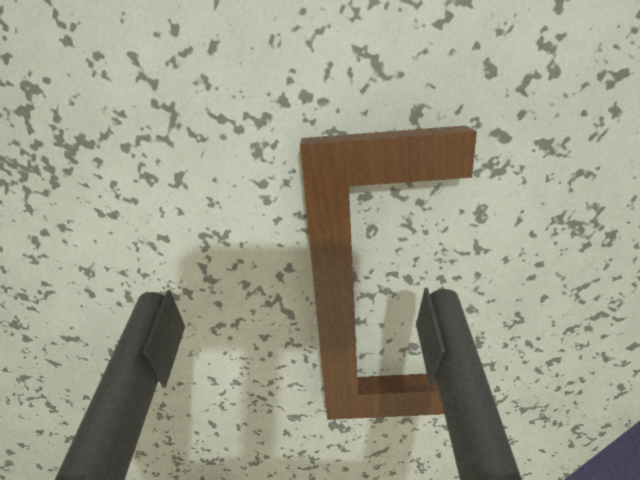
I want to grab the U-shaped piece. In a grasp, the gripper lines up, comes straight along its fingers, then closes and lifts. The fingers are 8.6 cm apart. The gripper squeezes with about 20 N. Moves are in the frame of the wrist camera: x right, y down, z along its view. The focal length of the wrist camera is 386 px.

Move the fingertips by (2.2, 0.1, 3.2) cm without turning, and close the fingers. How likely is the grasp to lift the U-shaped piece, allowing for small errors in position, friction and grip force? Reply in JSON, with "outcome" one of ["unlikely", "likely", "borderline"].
{"outcome": "likely"}
